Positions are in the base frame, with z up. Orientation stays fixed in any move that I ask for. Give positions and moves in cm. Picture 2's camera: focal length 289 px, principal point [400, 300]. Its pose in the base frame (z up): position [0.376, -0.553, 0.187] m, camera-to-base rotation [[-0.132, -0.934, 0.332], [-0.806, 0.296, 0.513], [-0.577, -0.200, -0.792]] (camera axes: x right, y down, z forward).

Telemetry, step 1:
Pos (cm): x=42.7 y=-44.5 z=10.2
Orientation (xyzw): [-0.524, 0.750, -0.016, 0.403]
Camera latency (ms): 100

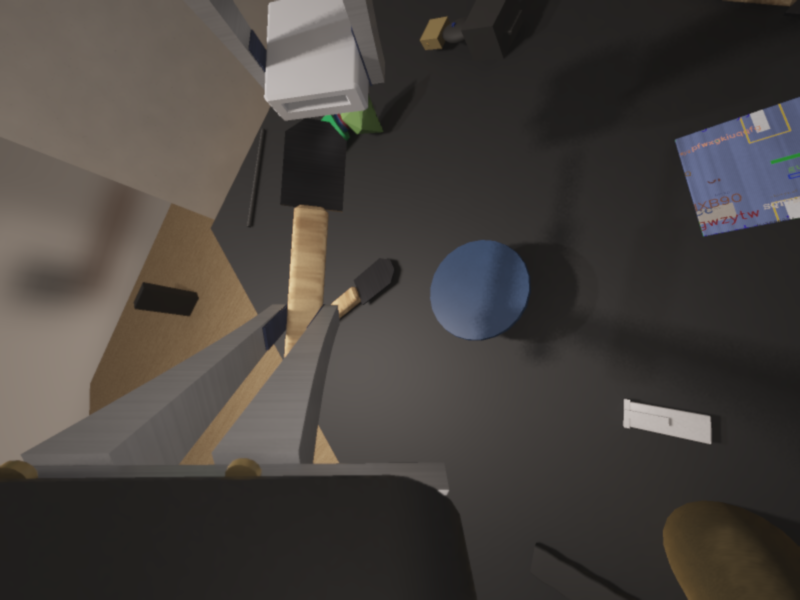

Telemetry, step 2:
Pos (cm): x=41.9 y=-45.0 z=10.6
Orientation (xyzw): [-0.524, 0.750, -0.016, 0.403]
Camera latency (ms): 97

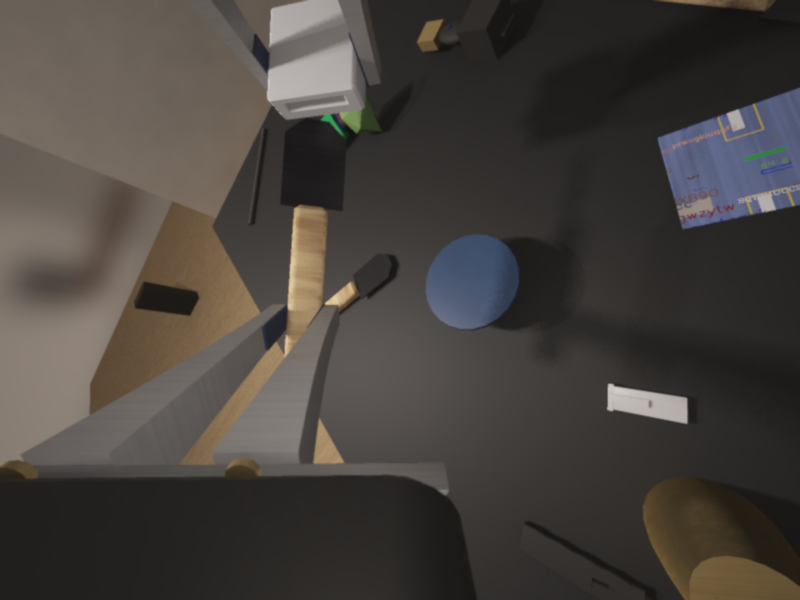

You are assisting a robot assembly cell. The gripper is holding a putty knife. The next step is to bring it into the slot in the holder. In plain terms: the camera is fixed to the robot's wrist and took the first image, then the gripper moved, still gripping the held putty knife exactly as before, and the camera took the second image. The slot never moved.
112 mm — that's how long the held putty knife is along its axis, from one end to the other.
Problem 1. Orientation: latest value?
[-0.524, 0.750, -0.016, 0.403]
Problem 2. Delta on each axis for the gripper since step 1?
x=-0.8 y=-0.5 z=0.4
